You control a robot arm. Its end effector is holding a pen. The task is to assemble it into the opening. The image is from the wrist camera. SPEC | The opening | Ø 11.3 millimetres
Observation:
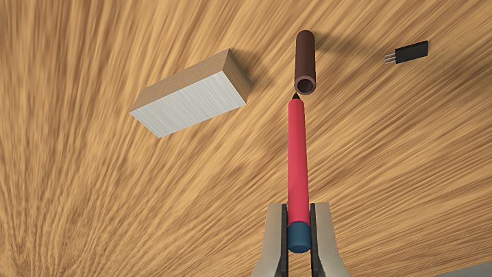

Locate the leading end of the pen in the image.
(295, 92)
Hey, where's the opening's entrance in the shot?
(305, 86)
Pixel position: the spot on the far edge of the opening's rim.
(304, 92)
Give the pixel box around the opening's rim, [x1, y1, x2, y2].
[297, 78, 313, 92]
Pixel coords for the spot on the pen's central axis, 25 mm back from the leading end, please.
(296, 115)
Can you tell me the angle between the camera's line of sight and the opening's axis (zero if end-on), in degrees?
34
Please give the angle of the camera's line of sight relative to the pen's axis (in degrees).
34
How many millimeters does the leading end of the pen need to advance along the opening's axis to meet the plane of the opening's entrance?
7 mm
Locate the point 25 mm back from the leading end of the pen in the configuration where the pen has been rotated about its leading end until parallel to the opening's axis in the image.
(295, 116)
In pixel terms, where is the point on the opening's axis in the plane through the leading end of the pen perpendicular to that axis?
(305, 91)
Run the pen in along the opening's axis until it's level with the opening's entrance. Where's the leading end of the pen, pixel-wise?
(296, 86)
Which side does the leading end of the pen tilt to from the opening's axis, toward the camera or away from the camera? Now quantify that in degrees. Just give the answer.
1° away
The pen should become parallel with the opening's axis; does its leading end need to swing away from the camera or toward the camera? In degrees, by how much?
1° toward
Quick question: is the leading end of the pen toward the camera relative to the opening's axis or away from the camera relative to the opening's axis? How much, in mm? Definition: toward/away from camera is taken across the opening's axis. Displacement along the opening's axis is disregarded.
1 mm away
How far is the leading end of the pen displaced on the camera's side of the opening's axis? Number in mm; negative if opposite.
-1
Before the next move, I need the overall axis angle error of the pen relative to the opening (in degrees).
2
